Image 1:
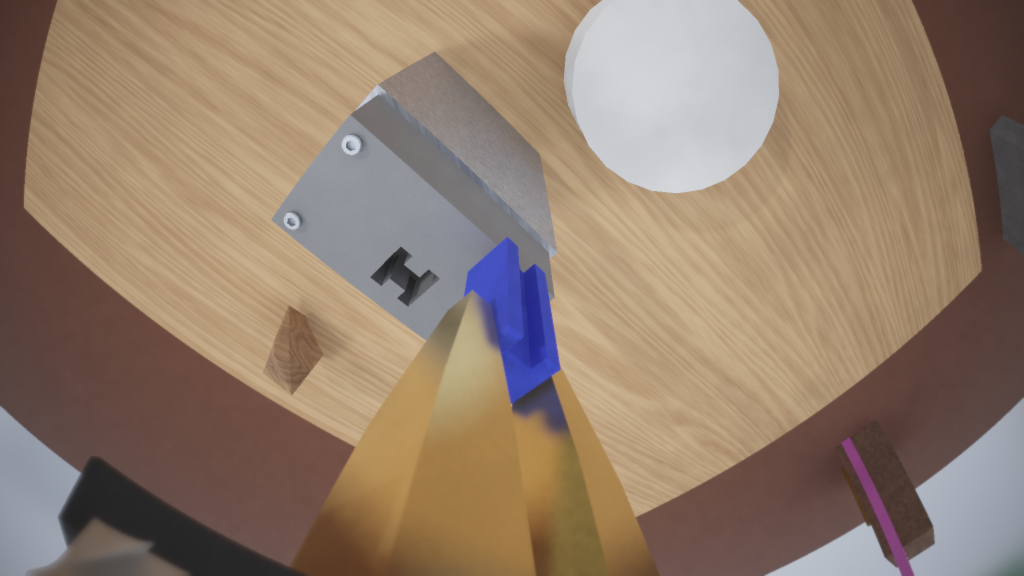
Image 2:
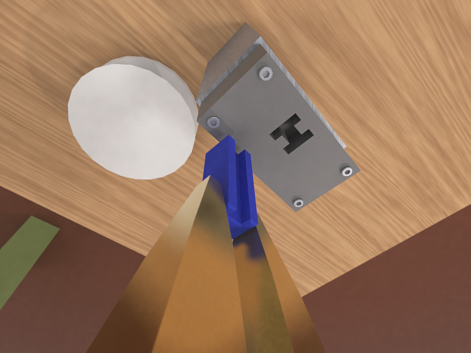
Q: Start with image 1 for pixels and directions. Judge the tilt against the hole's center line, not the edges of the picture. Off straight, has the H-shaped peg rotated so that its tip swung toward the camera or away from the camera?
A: Away from the camera
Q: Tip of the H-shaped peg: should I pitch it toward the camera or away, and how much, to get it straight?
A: Toward, 6.0°
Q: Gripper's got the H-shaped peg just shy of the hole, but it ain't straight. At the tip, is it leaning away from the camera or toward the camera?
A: Away
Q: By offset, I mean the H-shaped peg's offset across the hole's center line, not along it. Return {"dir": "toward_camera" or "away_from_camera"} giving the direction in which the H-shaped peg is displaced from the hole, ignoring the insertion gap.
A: {"dir": "toward_camera"}
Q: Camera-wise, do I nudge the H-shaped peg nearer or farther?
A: farther
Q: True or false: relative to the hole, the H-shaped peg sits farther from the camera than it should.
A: False
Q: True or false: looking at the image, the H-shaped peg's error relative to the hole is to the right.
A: True
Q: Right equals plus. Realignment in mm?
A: -27.7 mm
